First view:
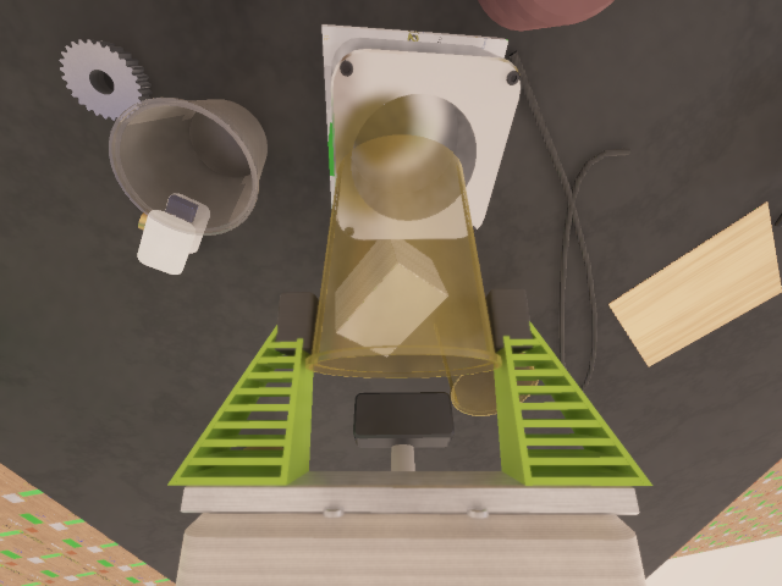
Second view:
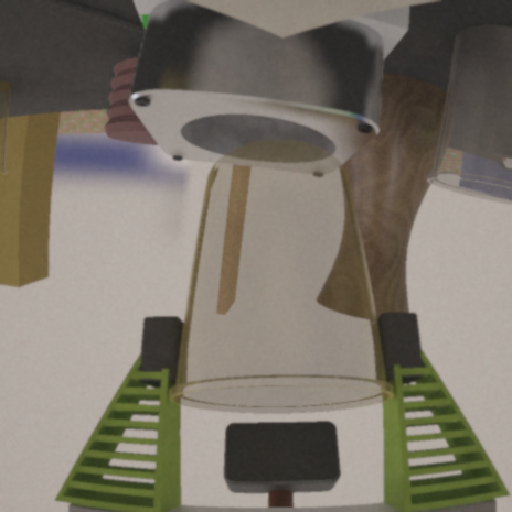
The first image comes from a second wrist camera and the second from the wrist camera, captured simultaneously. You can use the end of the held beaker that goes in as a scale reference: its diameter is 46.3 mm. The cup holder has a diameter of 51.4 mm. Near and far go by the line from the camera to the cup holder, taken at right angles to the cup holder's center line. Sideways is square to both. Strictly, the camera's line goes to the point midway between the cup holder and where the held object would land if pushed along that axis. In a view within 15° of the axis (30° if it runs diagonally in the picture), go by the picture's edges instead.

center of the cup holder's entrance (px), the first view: (414, 165)
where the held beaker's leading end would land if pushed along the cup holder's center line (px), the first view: (394, 166)
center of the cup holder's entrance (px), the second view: (258, 142)
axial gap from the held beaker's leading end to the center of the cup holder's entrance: 15.2 mm
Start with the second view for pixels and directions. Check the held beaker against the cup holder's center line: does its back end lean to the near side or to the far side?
near side
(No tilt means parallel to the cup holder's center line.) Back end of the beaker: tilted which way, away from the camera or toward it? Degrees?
Toward the camera, 28°
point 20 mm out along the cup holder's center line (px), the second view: (250, 200)
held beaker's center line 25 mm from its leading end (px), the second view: (279, 255)
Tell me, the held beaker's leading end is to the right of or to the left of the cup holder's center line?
right
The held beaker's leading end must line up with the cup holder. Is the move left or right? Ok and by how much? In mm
8.4 mm left
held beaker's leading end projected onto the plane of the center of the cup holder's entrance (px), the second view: (283, 145)
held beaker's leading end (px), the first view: (399, 182)
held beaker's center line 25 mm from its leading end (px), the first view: (400, 242)
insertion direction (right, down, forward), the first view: [-0.13, -0.68, 0.73]
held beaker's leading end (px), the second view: (277, 188)
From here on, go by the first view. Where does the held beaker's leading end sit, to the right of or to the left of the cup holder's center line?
left
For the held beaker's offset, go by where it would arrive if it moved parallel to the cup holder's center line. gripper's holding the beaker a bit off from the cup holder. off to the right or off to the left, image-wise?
to the left
